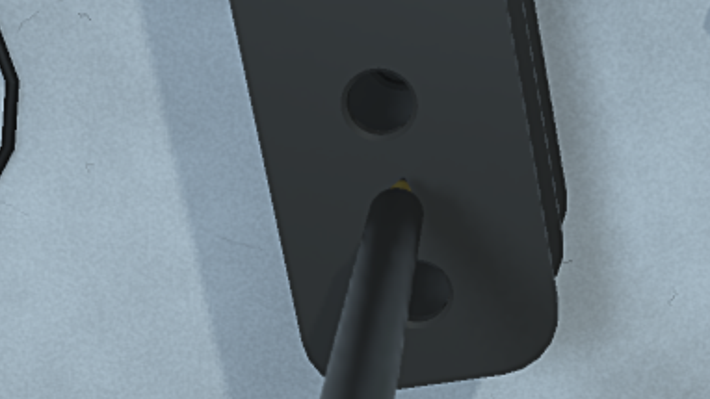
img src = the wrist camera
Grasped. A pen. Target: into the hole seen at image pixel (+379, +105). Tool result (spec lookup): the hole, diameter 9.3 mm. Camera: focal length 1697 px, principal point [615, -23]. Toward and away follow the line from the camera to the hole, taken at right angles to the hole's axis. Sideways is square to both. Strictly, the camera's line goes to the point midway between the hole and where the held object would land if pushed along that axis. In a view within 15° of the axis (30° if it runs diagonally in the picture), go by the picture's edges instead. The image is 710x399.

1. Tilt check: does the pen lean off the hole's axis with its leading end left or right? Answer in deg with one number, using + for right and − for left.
-2

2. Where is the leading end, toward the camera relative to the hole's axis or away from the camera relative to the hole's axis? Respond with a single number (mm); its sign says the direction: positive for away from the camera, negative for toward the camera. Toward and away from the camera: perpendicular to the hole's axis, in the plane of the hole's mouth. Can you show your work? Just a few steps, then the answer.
Leading end at [403, 180], hole at [379, 105]
Gap along the axis ≈ 4.0 mm
Pushed straight in, it lands at [406, 170]
Its miss has a component of 51.0 px away from the camera
Scale that way ≈ 6.79 px/mm
Offset = 51.0 / 6.79 = 7.5 mm
So: +7.5

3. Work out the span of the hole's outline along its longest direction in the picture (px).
67 px

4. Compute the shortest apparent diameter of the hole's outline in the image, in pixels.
63 px

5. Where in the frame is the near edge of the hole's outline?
[390, 75]

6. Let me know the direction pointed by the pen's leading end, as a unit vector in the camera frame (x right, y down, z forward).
[-0.06, -0.17, 0.98]

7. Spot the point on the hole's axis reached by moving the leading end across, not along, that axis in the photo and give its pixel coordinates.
[375, 114]

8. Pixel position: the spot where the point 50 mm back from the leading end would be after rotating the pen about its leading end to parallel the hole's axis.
[347, 339]

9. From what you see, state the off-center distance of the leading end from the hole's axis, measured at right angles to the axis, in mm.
10.2 mm
